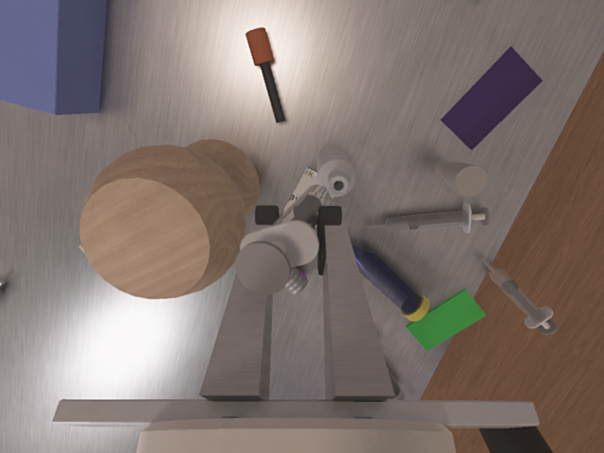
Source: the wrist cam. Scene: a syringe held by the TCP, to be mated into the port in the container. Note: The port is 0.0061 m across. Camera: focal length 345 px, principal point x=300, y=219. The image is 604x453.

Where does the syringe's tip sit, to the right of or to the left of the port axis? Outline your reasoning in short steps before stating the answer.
Tip at x=323, y=189, port at x=338, y=185
Gap along the axis ≈ 12.2 mm
Pushed straight in, it lands at x=323, y=183
Its miss has a component of 15.6 px to the left
Scale that way ≈ 1.74 px/mm
Offset = 15.6 / 1.74 = 9.0 mm
So: Left
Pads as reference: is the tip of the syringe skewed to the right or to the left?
Right
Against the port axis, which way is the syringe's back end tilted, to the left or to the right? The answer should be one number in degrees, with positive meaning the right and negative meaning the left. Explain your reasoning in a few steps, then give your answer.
Tip at x=323, y=189
50 mm back along its center line: x=302, y=216
If it were straight, that would be at x=325, y=218
The difference has a component of 23.3 px to the left
At about 2.46 px/mm, that's 23.3 / 2.46 = 9.5 mm
Its back end leans asin(9.5 / 50) = 11° that way, so its tip points to the right
So: -11
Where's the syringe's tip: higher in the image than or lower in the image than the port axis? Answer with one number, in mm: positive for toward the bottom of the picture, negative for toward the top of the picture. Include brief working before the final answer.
Tip at x=323, y=189, port at x=338, y=185
Gap along the axis ≈ 12.2 mm
Pushed straight in, it lands at x=323, y=183
Its miss has a component of 1.6 px toward the top of the picture
Scale that way ≈ 1.7 px/mm
Offset = 1.6 / 1.7 = 0.9 mm
So: -0.9
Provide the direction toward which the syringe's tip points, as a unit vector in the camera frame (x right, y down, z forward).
[0.23, -0.30, 0.92]
